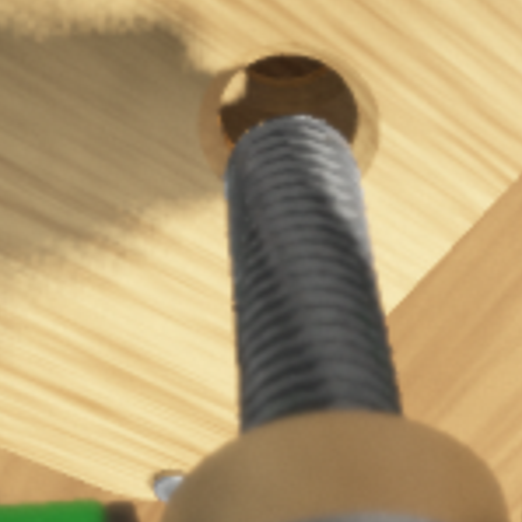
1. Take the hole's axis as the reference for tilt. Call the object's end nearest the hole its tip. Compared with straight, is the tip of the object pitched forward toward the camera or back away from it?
The tip is pitched back away from the camera.

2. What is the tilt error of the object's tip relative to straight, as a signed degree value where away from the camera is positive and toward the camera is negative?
+2°

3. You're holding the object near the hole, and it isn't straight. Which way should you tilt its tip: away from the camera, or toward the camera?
toward

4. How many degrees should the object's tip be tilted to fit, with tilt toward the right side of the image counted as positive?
2°
